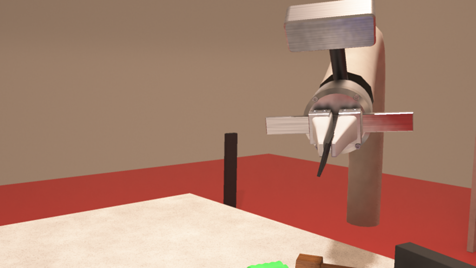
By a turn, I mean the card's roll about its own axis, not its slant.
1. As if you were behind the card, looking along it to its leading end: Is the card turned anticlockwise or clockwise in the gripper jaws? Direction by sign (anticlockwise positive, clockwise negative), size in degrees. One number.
17
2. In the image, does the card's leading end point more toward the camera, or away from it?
Toward
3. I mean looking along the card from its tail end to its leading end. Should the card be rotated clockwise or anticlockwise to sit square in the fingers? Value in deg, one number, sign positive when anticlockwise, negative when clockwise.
-17
